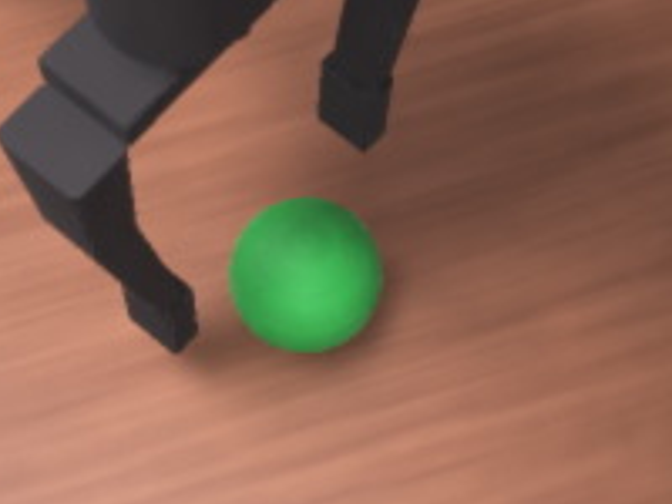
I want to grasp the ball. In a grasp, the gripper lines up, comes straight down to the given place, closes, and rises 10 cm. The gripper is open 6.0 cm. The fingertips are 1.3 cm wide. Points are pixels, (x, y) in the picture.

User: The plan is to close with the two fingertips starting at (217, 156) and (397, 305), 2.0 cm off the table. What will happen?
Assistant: It's held firmly, and lifts cleanly.
